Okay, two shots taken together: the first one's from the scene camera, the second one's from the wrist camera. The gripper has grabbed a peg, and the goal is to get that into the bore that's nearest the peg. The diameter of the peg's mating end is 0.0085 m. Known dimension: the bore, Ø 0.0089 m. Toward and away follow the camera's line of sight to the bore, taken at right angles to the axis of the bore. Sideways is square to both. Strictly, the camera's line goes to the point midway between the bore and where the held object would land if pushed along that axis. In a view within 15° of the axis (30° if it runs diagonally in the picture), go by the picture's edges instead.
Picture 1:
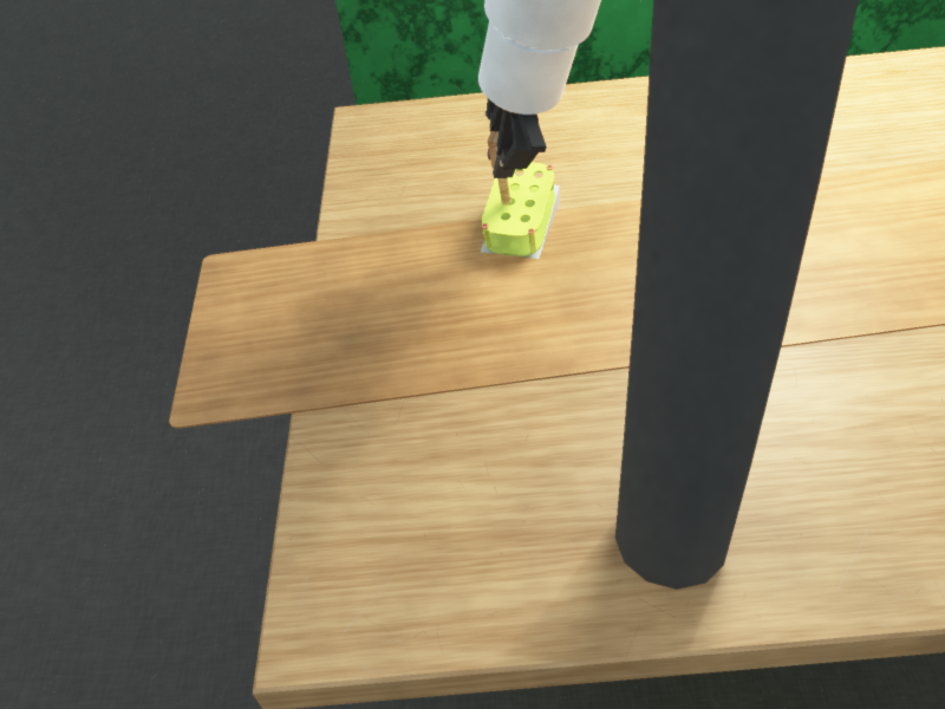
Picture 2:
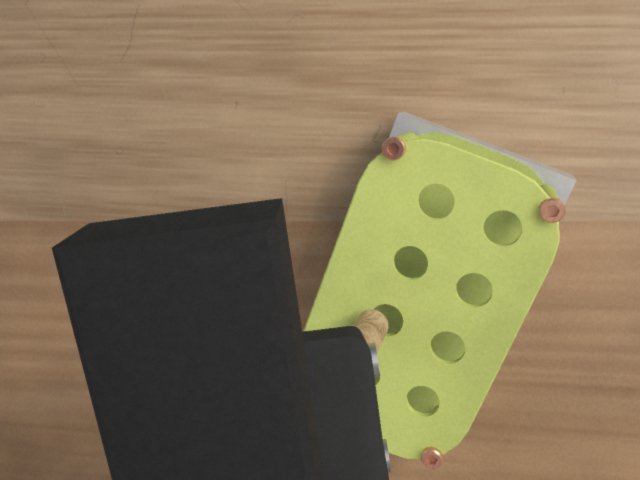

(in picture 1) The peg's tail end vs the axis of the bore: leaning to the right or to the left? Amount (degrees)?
1° left
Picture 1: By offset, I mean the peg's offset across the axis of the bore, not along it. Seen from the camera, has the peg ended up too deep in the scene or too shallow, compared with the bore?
Too shallow
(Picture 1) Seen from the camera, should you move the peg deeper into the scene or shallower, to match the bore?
Deeper
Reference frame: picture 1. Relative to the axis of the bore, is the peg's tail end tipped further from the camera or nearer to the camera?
nearer
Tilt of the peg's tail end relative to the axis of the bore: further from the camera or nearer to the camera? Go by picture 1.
nearer
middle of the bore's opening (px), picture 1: [510, 201]
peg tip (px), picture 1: [506, 201]
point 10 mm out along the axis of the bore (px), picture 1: [509, 193]
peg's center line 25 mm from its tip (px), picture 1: [503, 181]
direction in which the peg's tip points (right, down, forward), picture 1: [0.14, 0.48, 0.87]
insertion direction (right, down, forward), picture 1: [0.14, 0.54, 0.83]
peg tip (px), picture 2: [372, 324]
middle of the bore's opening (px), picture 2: [386, 320]
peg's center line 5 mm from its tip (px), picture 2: [368, 332]
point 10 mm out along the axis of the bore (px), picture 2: [378, 334]
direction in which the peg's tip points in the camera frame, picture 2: [0.30, -0.29, 0.91]
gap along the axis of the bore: 1.9 mm
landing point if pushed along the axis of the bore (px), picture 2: [373, 321]
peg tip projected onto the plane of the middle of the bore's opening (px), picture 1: [506, 202]
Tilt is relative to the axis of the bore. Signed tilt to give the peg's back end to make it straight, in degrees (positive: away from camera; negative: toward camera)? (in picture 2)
-4°
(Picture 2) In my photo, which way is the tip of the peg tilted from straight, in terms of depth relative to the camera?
Toward the camera
